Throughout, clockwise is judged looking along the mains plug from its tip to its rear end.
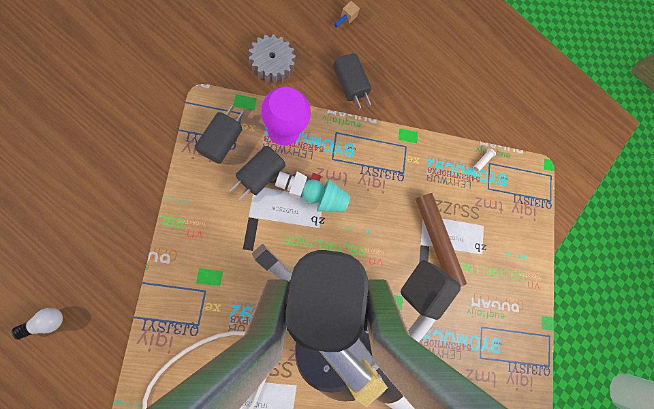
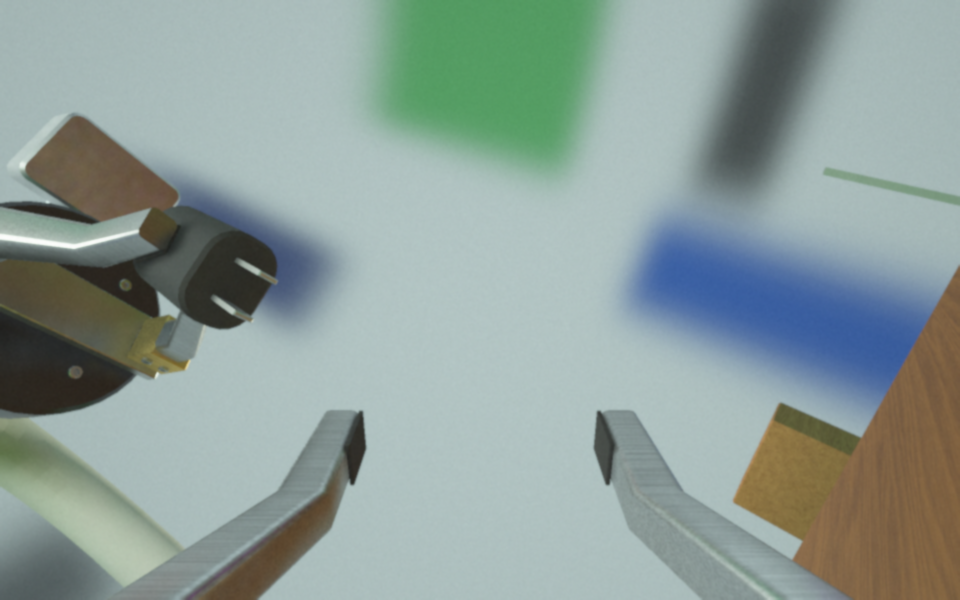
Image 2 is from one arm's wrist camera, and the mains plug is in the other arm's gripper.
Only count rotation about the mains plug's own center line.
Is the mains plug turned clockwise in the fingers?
no

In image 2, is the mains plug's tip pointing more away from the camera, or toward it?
toward
